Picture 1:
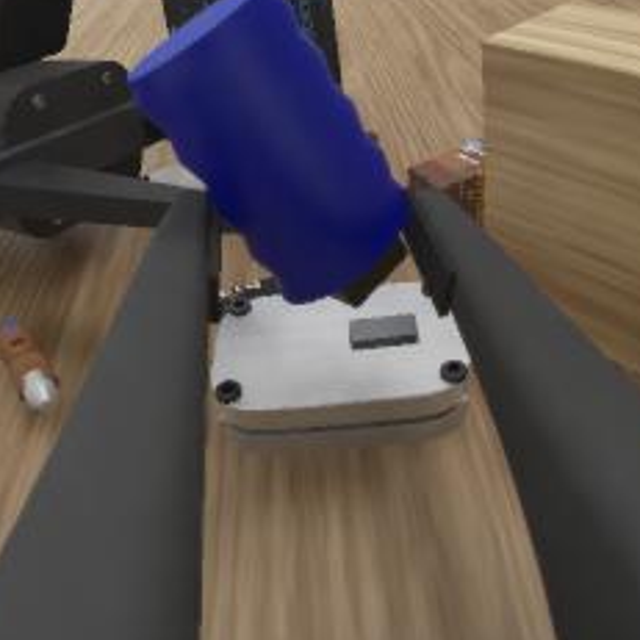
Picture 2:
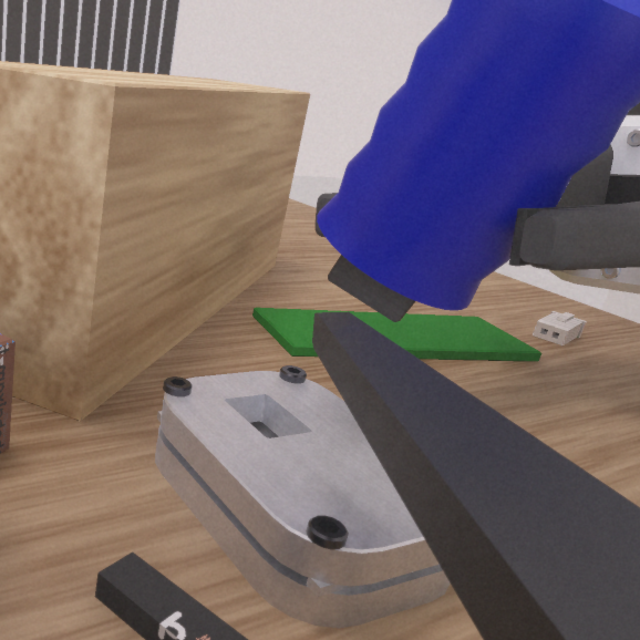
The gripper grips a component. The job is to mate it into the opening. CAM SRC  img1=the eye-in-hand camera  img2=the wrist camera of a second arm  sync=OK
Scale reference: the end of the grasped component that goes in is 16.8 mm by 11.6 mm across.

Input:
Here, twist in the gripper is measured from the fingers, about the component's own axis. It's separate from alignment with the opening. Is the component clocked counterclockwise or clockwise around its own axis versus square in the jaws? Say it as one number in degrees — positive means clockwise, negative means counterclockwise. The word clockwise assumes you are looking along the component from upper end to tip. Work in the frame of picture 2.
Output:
-30

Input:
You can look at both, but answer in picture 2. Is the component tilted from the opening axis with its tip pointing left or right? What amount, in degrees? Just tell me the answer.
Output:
left, 17°

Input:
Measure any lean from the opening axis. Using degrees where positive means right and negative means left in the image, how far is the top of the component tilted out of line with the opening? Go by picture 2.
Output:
17°

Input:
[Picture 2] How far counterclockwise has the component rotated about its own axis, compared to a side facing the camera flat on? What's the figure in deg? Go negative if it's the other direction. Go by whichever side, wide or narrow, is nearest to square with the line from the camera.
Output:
+1

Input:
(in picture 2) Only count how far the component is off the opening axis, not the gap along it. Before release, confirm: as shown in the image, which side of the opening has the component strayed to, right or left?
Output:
Right

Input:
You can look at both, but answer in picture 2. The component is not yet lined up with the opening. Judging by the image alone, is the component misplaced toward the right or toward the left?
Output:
Toward the right

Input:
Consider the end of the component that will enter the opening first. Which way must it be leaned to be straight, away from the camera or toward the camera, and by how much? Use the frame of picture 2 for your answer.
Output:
Toward the camera, 17°

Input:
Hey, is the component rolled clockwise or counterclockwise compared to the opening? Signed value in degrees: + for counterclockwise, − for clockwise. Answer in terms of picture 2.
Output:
+37

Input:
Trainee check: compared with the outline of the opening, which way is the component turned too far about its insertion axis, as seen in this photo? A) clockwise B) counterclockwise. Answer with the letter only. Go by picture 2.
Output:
B

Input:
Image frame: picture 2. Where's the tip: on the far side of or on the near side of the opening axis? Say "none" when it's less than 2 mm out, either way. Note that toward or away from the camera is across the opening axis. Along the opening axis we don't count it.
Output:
far side

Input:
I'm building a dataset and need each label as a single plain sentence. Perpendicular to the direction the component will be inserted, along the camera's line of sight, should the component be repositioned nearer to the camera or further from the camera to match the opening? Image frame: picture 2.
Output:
It should be repositioned nearer to the camera.
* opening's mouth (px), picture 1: (383, 331)
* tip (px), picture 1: (367, 275)
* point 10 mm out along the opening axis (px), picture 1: (381, 300)
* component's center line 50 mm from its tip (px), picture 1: (233, 78)
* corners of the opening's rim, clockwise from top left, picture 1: (348, 320), (414, 313), (420, 343), (350, 350)
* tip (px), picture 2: (368, 289)
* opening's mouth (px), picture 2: (267, 414)
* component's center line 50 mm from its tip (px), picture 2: (536, 59)
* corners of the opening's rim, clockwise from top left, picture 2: (223, 399), (266, 393), (313, 431), (267, 438)
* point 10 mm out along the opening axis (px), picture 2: (276, 373)
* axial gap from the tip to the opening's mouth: 30 mm
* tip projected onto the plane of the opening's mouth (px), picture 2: (335, 414)
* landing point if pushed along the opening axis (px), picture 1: (374, 377)

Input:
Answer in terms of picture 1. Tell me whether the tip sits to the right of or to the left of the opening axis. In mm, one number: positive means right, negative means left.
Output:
-3

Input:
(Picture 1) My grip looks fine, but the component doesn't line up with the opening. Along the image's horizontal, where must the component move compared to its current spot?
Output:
To the right of it.
